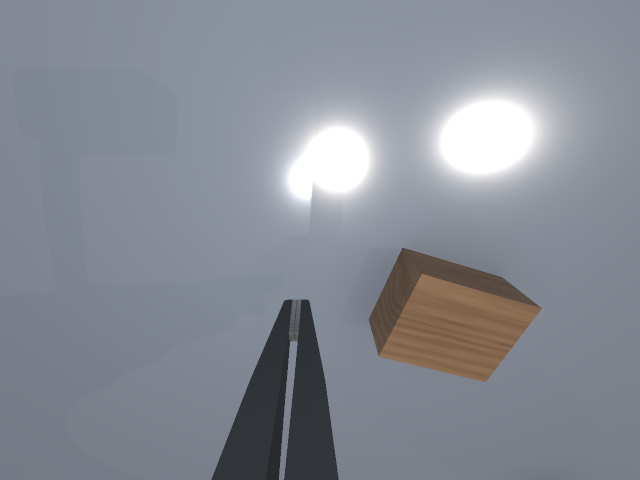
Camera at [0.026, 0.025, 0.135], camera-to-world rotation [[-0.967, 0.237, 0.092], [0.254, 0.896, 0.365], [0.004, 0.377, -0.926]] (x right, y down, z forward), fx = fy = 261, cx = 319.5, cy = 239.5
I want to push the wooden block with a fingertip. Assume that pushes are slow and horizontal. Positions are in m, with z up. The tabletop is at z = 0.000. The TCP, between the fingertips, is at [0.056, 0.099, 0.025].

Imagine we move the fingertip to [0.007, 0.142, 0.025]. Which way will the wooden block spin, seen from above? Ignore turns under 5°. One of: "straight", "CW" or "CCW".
CCW
